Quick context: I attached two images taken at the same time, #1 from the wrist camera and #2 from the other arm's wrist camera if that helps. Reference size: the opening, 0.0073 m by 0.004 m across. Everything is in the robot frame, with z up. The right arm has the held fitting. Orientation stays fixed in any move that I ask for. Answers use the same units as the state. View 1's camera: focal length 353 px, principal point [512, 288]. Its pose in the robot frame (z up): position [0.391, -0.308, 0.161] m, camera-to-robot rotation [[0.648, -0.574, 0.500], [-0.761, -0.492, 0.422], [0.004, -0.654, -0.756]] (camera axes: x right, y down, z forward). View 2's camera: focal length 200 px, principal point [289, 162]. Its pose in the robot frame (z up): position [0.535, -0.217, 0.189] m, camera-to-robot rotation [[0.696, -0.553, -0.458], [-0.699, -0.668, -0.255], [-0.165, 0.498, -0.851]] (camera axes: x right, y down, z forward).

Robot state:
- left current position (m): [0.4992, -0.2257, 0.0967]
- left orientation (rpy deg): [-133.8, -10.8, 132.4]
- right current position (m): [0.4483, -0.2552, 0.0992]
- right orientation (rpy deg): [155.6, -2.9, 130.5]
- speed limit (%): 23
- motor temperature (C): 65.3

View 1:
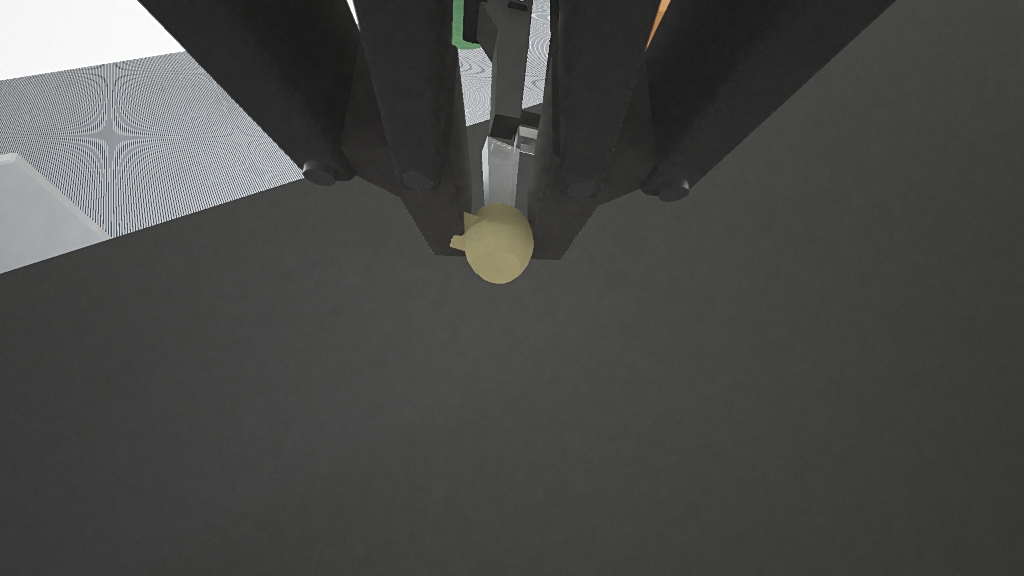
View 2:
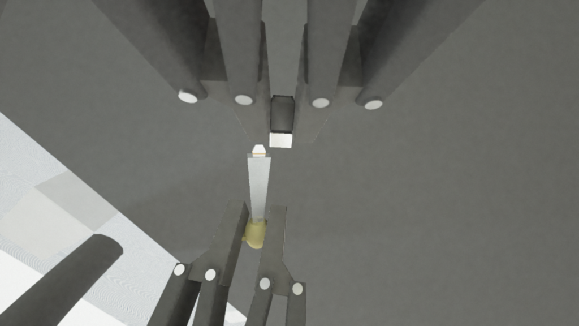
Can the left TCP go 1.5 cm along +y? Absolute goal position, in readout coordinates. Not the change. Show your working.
Now at [0.4992, -0.2257, 0.0967]
Move by [0.0000, 0.0150, 0.0000]
x: 0.4992 + 0.0000 = 0.4992
y: -0.2257 + 0.0150 = -0.2107
z: 0.0967 + 0.0000 = 0.0967
So: [0.4992, -0.2107, 0.0967]
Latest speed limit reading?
23%
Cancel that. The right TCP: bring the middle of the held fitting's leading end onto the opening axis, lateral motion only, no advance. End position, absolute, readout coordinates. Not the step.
[0.4553, -0.2634, 0.0971]
